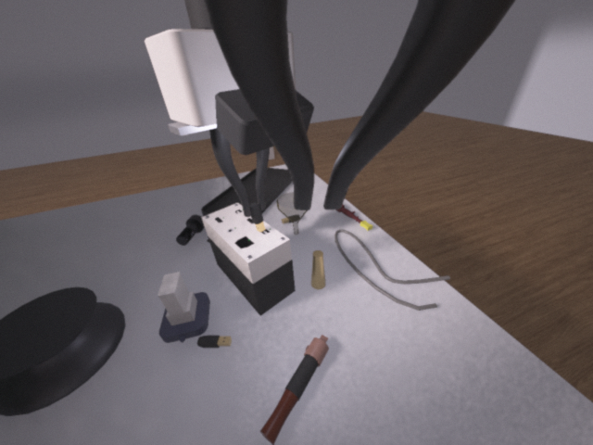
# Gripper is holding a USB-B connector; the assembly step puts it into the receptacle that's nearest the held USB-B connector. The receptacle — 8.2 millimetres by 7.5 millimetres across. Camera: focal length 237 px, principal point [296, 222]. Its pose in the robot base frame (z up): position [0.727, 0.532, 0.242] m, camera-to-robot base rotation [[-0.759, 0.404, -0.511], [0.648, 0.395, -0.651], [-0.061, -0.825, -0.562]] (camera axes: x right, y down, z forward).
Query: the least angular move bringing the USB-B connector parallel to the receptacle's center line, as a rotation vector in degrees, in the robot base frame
[-2, -6, 0]
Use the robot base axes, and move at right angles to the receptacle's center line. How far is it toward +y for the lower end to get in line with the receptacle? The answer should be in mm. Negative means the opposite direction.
+4.1
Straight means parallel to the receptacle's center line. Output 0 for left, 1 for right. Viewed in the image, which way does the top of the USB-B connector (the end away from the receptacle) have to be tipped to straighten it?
1
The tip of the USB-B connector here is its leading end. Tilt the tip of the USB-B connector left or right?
Left
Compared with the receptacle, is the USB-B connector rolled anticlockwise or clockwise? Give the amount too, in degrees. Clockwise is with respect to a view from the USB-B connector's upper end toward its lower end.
Can't tell exactly from this view: probably between 14° clockwise and 43° anticlockwise. A closer look or another angle would help.
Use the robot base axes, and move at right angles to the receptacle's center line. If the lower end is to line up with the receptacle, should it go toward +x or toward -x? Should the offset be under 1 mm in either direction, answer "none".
-x
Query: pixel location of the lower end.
[260, 229]
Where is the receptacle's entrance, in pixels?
[265, 231]
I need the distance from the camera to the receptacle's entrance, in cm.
27.1 cm
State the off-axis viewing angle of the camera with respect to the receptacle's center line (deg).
54
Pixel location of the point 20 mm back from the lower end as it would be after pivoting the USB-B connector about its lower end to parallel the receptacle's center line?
[258, 215]
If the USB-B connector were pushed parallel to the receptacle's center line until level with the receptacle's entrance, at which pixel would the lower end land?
[261, 231]
